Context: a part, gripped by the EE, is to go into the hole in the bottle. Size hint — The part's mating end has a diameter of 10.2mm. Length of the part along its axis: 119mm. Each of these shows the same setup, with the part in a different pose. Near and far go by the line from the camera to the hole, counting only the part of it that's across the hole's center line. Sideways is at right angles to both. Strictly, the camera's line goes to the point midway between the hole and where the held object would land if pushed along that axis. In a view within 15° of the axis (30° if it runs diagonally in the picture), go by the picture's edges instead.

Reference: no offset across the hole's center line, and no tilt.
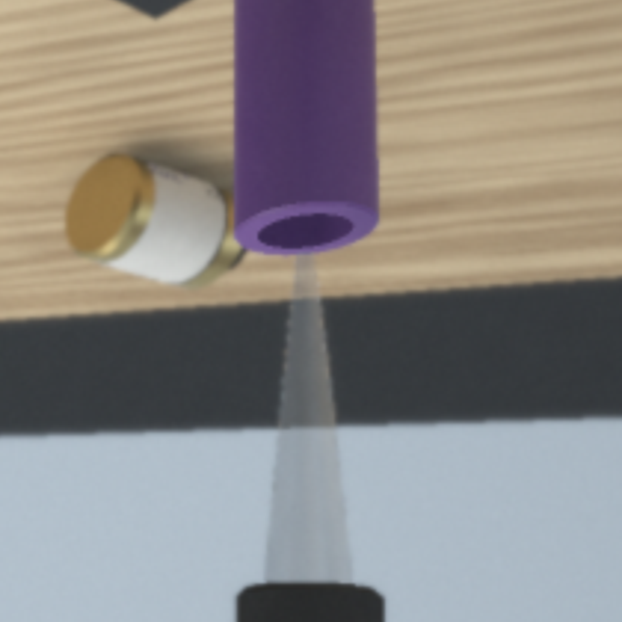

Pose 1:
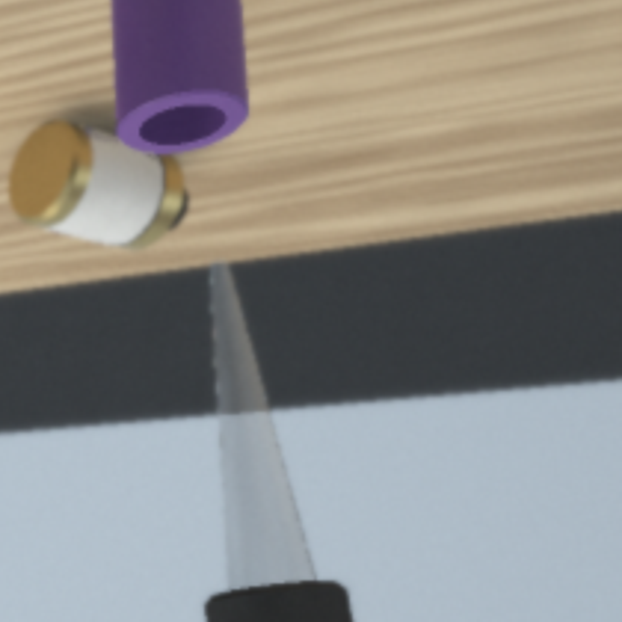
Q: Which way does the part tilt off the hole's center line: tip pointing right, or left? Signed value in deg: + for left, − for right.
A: 5.0
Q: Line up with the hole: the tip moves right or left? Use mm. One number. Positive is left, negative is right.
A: 3
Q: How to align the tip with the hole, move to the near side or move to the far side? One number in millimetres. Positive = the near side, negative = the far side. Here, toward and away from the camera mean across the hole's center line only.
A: -2
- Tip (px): (218, 261)
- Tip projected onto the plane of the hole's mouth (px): (208, 113)

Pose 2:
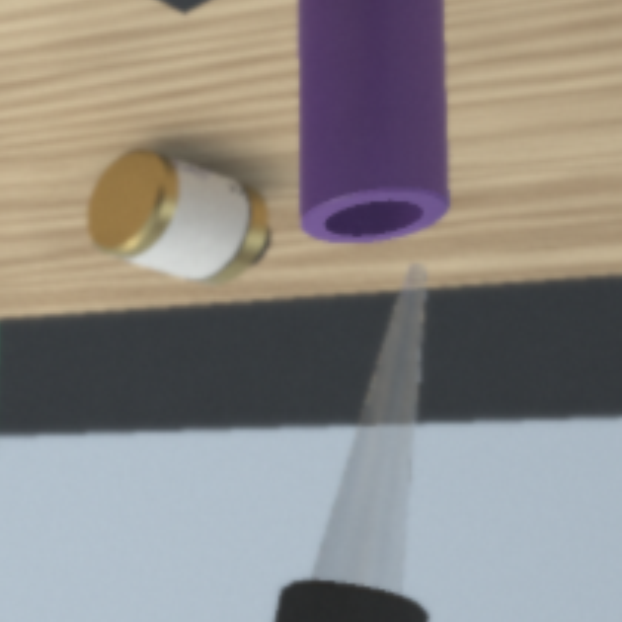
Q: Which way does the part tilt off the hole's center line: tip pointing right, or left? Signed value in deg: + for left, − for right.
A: -10.1
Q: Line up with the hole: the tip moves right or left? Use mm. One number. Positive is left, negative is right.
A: 5
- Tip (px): (417, 267)
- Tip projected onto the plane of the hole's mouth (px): (416, 220)

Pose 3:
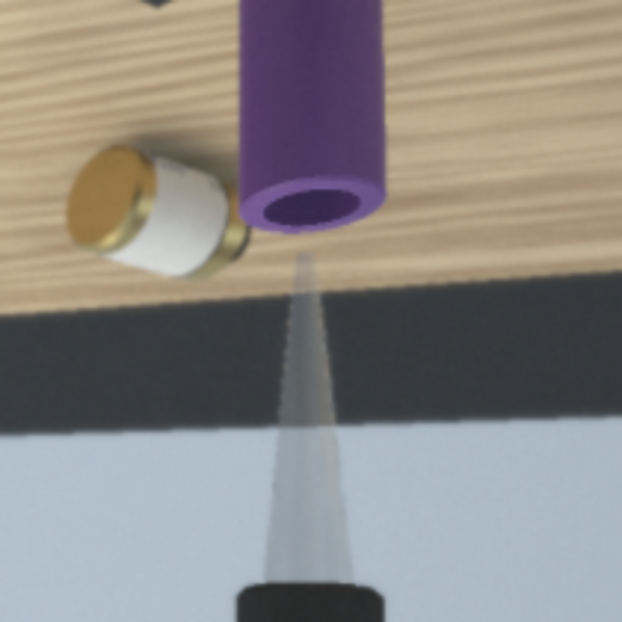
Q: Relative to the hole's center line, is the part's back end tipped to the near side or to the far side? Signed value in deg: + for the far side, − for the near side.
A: 0.0
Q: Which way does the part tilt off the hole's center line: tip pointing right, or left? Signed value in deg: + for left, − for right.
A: 0.0
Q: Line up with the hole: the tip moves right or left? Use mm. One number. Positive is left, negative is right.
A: -1
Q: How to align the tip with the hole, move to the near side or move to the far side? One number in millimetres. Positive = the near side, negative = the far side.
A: 2
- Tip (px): (304, 254)
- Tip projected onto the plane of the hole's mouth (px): (304, 215)

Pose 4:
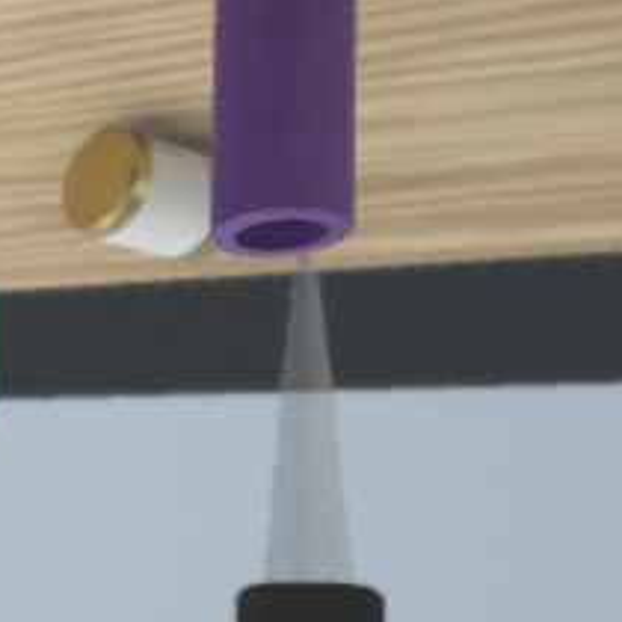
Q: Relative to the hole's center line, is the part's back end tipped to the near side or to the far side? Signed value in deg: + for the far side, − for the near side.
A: -1.6
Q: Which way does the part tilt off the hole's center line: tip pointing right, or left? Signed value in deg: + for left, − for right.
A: 1.0
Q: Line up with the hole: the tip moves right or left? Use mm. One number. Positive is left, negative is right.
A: 3
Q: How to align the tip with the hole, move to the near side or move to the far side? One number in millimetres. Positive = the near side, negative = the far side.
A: 2
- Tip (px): (304, 254)
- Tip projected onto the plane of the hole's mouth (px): (305, 239)

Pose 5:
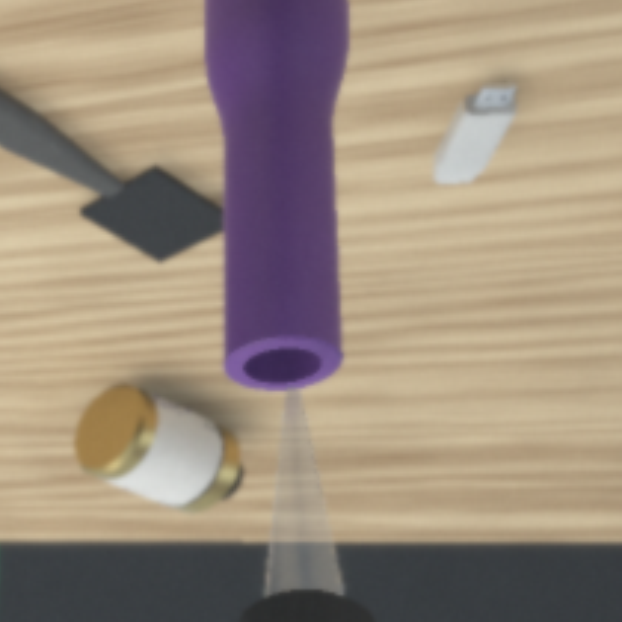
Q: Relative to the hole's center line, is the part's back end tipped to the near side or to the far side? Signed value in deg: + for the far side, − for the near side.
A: -17.0
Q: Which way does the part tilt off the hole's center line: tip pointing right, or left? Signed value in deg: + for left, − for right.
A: 1.0
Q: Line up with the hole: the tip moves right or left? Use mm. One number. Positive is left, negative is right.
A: 1
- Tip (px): (293, 391)
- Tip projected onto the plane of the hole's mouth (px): (292, 365)

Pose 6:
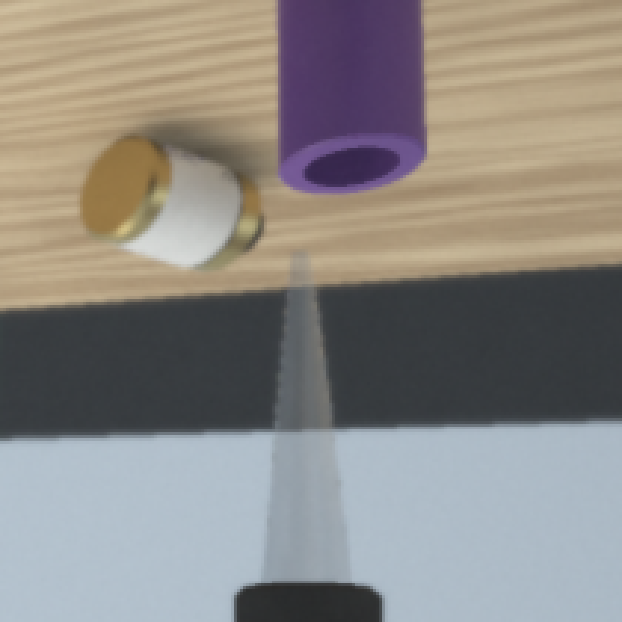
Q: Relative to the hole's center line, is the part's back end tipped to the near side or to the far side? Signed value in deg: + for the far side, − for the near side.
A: 0.7
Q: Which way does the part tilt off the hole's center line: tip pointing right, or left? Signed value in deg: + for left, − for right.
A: 0.3
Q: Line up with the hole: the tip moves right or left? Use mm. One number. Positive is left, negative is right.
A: -6
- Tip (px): (300, 253)
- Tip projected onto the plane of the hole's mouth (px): (299, 165)

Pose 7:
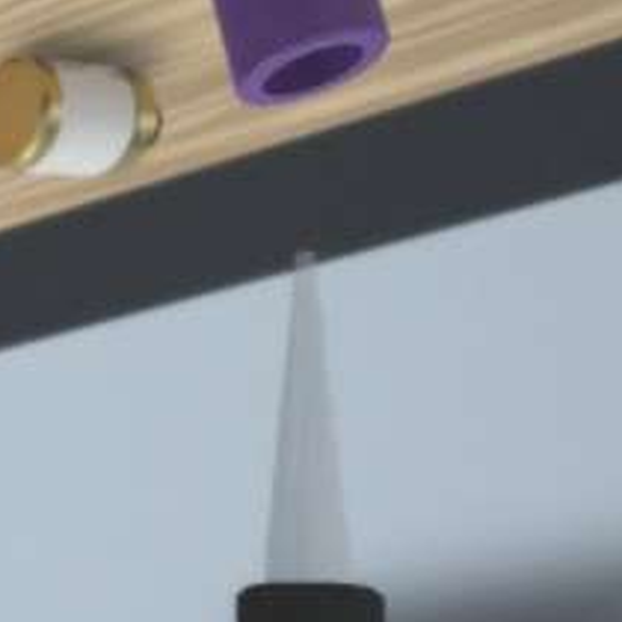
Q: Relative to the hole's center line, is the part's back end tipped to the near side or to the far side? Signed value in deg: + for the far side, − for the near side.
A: -7.6
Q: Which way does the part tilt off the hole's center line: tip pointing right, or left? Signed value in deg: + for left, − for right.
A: -11.5
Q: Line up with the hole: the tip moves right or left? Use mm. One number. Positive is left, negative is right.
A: -6
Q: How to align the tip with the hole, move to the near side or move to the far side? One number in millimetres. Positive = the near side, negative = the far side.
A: 13
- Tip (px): (304, 254)
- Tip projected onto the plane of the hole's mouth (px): (271, 124)
